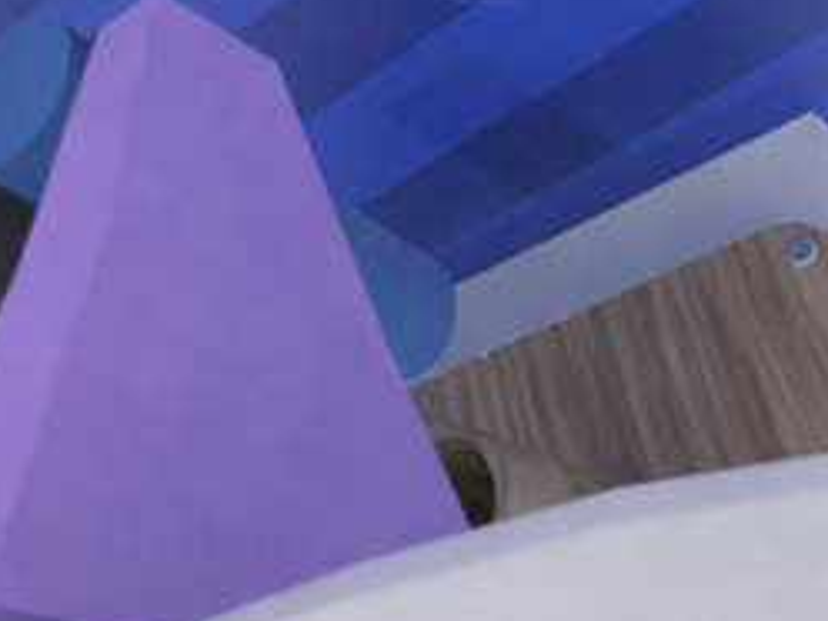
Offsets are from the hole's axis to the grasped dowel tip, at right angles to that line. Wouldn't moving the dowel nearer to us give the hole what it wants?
No
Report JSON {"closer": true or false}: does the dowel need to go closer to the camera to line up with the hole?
{"closer": false}
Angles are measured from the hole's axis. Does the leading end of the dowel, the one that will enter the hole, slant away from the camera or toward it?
away
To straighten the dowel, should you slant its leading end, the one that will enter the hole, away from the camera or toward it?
toward
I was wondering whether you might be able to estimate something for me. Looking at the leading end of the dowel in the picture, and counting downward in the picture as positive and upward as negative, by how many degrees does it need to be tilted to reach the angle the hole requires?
-4°
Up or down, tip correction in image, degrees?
Up 4°
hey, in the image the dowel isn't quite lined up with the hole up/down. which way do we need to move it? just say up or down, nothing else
down
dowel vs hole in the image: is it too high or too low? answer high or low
high
